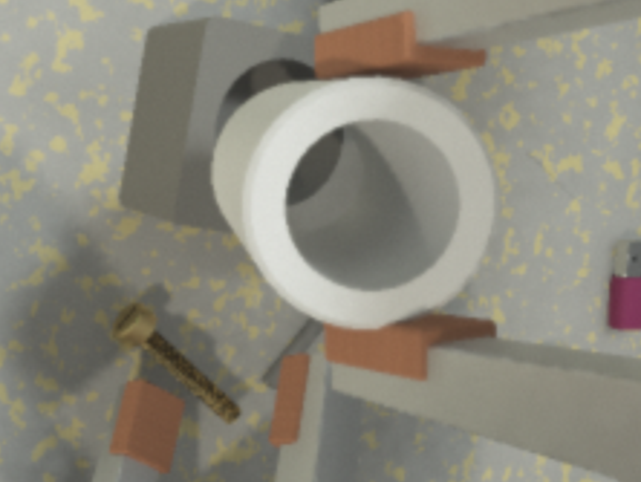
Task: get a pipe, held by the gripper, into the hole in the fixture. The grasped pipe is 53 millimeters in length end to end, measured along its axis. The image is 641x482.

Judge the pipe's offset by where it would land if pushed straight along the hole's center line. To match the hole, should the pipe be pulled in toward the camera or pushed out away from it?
Pushed out

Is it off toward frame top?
No

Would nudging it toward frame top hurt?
No

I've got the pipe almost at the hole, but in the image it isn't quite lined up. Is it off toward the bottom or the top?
bottom

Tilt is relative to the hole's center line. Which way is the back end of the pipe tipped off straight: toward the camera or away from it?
The back end is tipped toward the camera.

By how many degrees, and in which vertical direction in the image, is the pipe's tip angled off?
3° up
